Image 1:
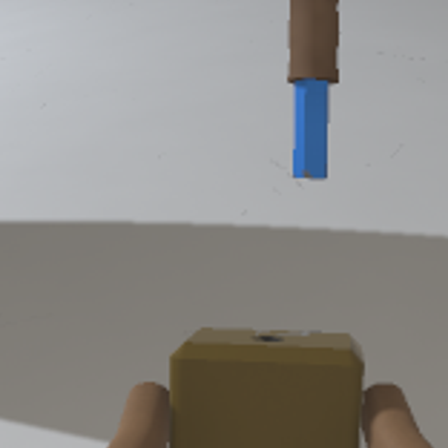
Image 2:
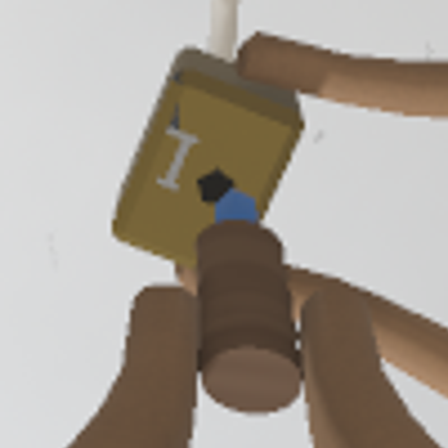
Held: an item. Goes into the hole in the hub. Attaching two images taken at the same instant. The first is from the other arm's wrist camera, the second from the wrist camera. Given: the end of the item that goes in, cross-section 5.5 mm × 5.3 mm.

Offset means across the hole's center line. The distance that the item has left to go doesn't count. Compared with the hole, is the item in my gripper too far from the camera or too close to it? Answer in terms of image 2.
It's too close to the camera.
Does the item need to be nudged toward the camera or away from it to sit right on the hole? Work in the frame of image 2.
Away from it
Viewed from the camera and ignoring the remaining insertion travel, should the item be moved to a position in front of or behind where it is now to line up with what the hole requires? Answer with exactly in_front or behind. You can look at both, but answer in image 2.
behind
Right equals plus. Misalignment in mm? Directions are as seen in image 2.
2.8 mm
